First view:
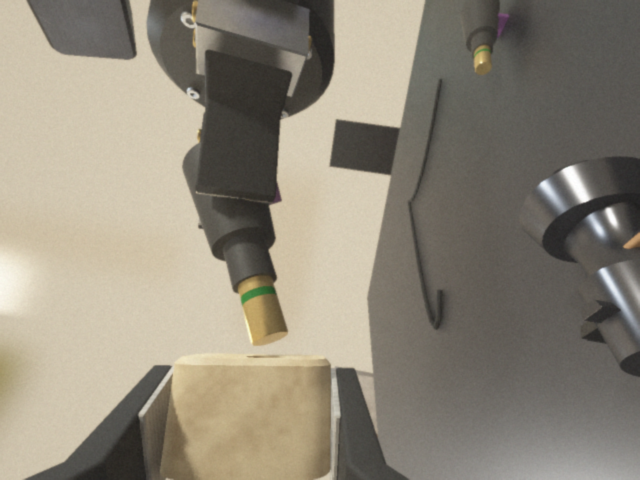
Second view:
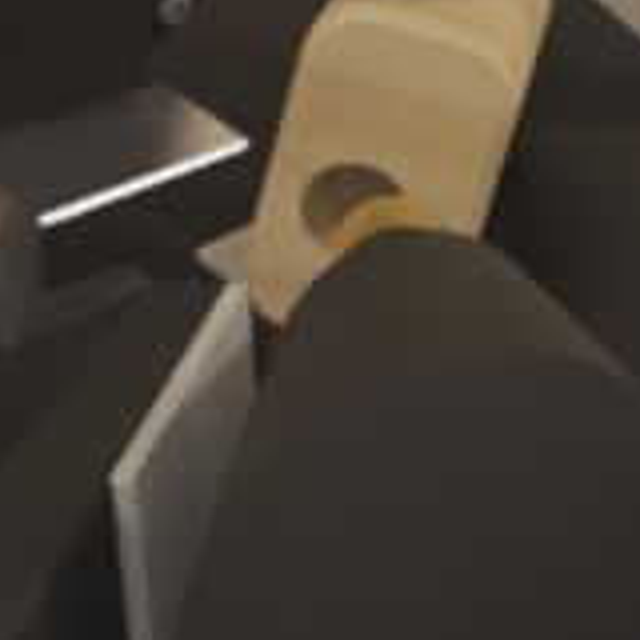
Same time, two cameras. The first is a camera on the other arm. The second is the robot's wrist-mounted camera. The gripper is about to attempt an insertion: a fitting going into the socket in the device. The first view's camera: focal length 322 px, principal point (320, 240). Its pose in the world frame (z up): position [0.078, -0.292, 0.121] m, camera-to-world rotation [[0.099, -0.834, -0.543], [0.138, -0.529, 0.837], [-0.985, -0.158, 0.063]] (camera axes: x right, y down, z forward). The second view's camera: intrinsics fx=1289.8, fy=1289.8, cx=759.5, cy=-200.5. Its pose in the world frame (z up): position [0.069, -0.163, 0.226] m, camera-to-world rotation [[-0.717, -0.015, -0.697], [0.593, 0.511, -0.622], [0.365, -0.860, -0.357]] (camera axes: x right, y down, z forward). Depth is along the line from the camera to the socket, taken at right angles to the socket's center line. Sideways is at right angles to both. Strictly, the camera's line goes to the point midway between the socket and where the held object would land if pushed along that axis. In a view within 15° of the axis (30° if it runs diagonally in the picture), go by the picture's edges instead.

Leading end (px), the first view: (270, 339)
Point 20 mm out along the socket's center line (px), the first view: (272, 275)

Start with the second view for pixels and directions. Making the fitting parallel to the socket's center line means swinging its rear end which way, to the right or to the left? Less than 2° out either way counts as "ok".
Left

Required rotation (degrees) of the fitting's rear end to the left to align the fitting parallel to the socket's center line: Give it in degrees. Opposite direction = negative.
9
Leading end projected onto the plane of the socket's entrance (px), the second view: (398, 224)
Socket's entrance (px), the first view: (267, 356)
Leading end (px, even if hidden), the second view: (387, 248)

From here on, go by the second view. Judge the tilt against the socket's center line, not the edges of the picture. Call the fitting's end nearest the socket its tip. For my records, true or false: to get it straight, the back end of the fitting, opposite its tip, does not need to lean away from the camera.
False

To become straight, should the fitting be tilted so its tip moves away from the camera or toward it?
It should be tilted so its tip moves toward the camera.
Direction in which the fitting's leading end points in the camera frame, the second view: [-0.33, 0.04, 0.94]
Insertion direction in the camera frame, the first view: [-0.01, 0.96, -0.29]
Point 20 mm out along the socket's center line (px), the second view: (287, 348)
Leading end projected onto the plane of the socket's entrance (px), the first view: (269, 355)
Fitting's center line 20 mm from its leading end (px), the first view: (252, 272)
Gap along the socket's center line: 4.1 mm
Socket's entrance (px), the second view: (354, 211)

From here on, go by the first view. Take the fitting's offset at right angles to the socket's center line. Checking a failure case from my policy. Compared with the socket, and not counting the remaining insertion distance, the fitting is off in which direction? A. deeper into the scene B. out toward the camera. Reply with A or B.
A

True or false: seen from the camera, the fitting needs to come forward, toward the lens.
True
